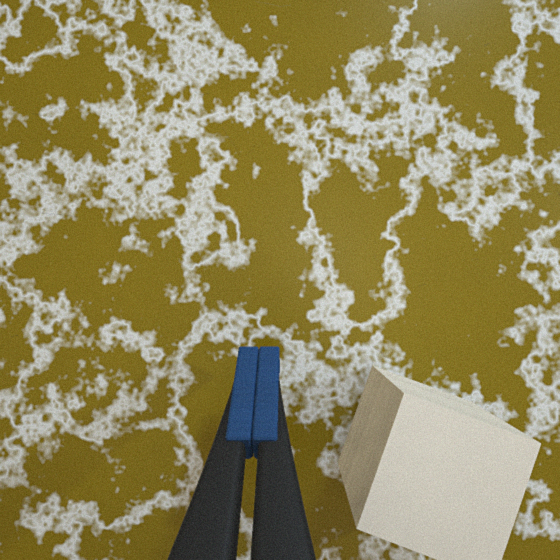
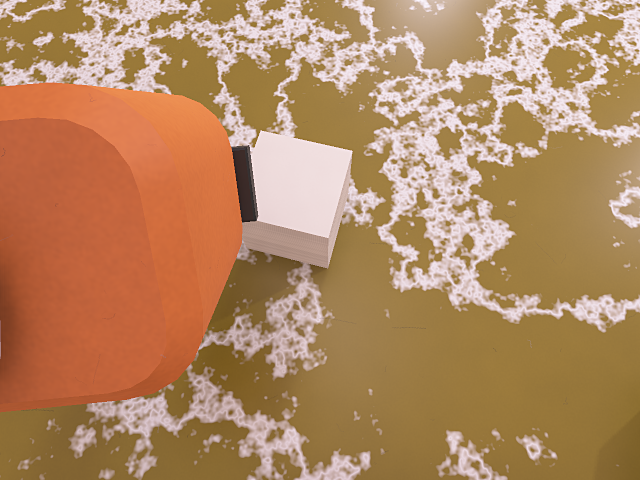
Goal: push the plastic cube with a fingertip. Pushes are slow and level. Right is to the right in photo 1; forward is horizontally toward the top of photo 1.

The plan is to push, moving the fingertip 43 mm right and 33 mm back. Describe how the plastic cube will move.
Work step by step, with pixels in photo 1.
The push goes from [259, 355] to [388, 457].
In photo 1, it goes mostly right.
The center of mass is at [422, 454].
The push's line passes below the center of mass.
Pushing right, below the center of mass, turns it counterclockwise.
Answer: It slides, and turns counterclockwise by about 35° (seen from above).

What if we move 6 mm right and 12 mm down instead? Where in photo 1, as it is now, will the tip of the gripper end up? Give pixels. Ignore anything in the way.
[278, 350]
